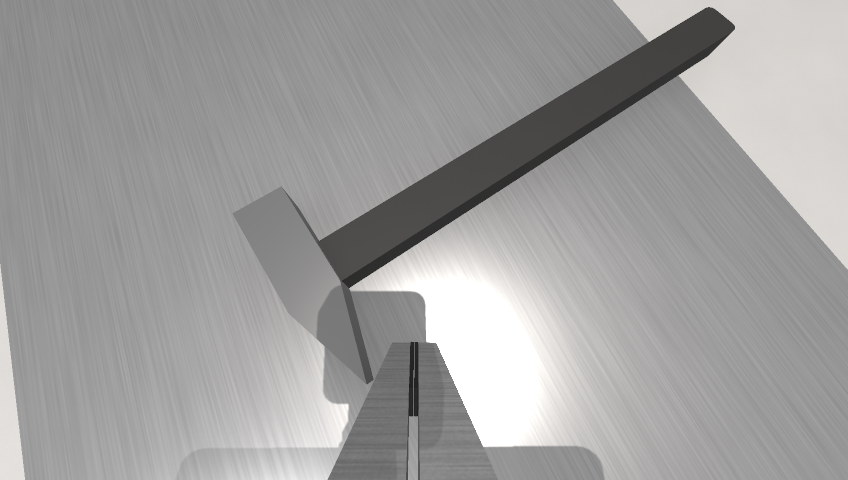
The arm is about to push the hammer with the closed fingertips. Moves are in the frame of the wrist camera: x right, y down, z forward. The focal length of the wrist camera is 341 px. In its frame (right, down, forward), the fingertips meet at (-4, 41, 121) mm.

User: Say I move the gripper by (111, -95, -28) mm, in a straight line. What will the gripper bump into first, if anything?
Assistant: Nothing
